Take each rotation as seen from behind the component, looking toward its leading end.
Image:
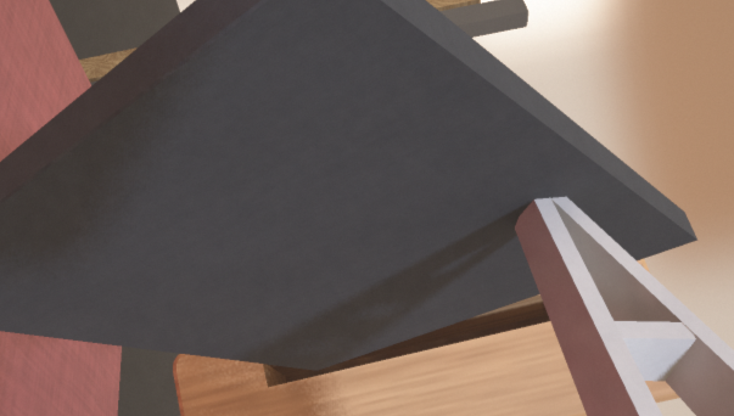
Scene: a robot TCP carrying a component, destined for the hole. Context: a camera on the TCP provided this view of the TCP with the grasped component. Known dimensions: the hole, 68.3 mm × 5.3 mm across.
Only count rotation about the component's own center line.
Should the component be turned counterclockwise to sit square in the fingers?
no
